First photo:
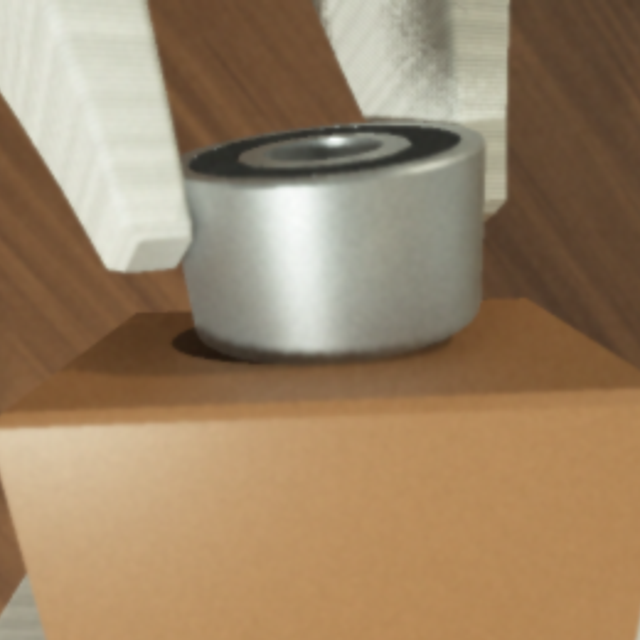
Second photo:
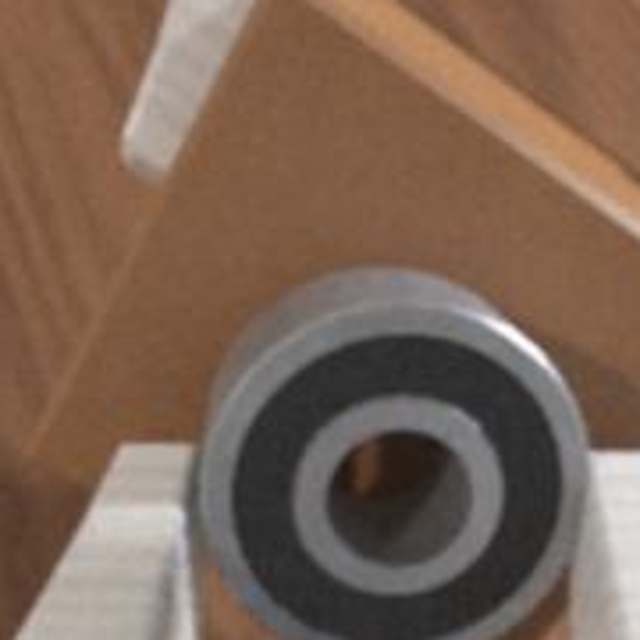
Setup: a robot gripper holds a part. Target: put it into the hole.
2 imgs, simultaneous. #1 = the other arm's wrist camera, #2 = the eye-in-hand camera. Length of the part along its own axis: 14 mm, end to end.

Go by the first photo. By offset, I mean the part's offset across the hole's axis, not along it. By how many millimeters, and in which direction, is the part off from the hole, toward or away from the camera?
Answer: 2 mm toward the camera
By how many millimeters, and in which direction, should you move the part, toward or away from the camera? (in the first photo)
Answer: 2 mm away from the camera
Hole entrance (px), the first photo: (310, 332)
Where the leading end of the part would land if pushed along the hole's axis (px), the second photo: (378, 427)
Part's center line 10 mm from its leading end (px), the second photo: (392, 480)
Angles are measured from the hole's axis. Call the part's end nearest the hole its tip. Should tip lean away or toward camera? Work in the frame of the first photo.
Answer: toward
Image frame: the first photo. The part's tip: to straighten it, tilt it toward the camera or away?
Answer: Toward, by 10°.
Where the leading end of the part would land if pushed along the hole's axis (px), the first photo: (337, 335)
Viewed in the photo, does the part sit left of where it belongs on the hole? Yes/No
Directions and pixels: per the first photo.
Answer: No
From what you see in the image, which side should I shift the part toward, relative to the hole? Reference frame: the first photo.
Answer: The left
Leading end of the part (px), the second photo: (377, 440)
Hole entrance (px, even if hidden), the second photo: (394, 458)
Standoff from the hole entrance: 3 mm
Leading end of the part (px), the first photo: (336, 307)
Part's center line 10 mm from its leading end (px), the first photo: (328, 202)
